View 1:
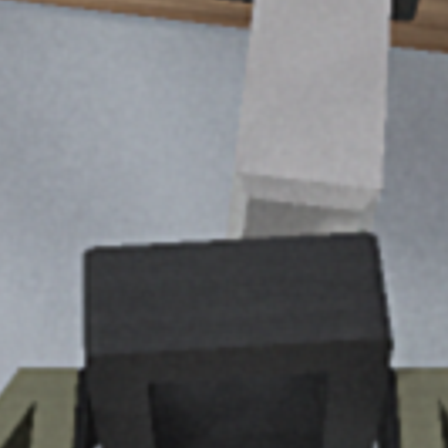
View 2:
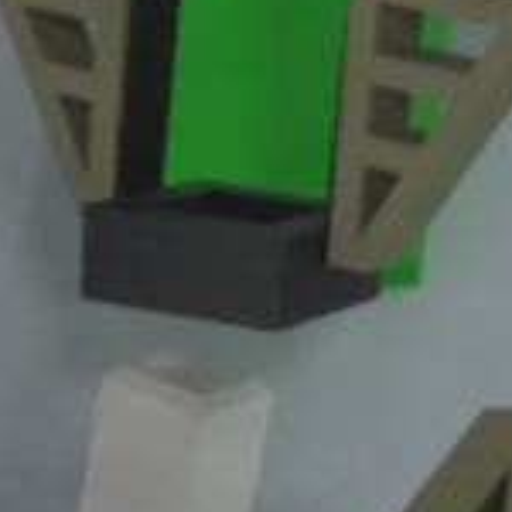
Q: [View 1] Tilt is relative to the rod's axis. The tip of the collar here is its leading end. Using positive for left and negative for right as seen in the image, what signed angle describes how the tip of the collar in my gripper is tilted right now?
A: 9°
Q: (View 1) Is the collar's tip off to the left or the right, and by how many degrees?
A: The left, 9°
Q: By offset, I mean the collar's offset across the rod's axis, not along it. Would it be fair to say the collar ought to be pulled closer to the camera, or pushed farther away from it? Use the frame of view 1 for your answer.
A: pushed
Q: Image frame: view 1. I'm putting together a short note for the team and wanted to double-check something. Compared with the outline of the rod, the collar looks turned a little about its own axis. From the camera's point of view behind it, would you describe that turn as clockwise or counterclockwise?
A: Counterclockwise
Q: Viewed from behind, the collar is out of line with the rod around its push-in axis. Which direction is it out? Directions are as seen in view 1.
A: Counterclockwise
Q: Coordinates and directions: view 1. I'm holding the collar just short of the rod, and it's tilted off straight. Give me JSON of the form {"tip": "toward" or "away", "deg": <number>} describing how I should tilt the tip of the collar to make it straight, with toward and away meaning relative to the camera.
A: {"tip": "away", "deg": 2}
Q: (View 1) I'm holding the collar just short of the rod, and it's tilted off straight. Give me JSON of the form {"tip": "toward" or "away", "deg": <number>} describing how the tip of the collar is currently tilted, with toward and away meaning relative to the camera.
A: {"tip": "toward", "deg": 2}
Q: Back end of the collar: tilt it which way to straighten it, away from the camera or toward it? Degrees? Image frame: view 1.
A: Toward the camera, 2°
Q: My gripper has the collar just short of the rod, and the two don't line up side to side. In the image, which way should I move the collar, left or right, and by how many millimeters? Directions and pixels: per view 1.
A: Right, 4.2 mm
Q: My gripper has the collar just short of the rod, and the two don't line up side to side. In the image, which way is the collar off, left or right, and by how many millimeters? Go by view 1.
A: Left, 4.2 mm
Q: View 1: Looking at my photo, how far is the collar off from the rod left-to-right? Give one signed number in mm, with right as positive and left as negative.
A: -4.2 mm
